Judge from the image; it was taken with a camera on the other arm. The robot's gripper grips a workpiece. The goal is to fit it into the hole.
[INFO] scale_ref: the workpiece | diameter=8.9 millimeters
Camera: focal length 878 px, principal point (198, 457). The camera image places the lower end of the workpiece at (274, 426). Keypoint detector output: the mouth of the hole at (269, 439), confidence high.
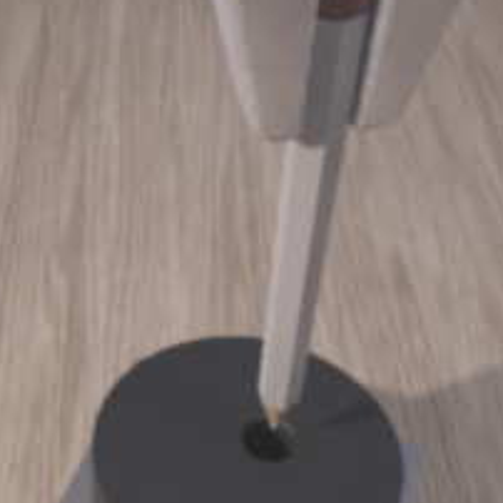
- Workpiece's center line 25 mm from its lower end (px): (285, 350)
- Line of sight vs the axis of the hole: 40°
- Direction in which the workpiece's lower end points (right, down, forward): [-0.01, 0.57, 0.82]
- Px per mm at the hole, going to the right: 4.5
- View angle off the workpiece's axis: 37°
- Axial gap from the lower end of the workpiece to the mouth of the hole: 5.4 mm
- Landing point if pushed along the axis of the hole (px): (270, 442)

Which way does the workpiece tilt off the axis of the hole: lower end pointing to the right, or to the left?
Right

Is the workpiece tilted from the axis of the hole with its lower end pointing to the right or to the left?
Right

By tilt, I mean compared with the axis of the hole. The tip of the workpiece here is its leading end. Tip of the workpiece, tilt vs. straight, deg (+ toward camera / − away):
-4°

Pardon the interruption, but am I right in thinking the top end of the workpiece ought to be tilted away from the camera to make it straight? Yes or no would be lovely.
Yes

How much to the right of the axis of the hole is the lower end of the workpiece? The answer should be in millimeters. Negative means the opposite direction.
0.4
